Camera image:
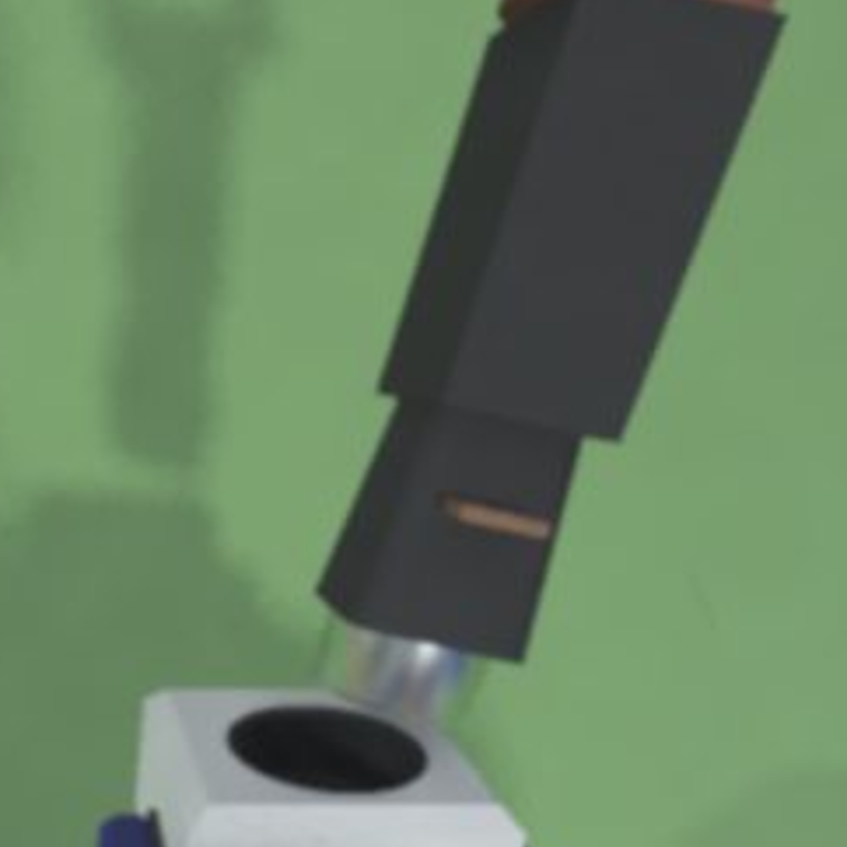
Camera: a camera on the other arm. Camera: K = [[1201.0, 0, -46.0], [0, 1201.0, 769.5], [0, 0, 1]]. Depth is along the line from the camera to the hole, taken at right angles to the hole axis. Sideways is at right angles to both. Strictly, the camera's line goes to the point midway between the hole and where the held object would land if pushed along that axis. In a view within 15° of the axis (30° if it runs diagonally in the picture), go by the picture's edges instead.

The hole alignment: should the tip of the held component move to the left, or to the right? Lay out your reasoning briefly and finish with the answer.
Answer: Tip at (387, 697), hole at (325, 746)
Gap along the axis ≈ 4.0 mm
Pushed straight in, it lands at (380, 732)
Its miss has a component of 52.3 px to the right
Scale that way ≈ 10.38 px/mm
Offset = 52.3 / 10.38 = 5.0 mm
Final answer: Left

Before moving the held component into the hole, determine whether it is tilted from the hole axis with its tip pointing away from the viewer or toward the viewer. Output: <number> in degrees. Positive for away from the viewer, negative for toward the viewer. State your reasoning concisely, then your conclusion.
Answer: If it were straight, the held component would be seen about 67° from end-on
It's seen about 79° from end-on
Its tail end leans 79 - 67 = 12° away from the viewer, so its tip points toward the viewer
Final answer: -12

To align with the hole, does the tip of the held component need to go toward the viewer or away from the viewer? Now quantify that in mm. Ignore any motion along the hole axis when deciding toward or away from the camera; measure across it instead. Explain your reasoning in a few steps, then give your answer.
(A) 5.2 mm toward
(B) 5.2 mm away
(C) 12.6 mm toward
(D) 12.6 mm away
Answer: Tip at (387, 697), hole at (325, 746)
Gap along the axis ≈ 4.0 mm
Pushed straight in, it lands at (380, 732)
Its miss has a component of 22.2 px away from the viewer
Scale that way ≈ 4.28 px/mm
Offset = 22.2 / 4.28 = 5.2 mm
Final answer: A

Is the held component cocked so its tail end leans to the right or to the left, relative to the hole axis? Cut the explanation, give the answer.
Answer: Right
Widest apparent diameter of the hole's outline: 190 px
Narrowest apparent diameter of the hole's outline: 80 px
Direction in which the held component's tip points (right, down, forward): [-0.21, 0.92, 0.34]
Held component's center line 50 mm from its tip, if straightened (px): (493, 136)
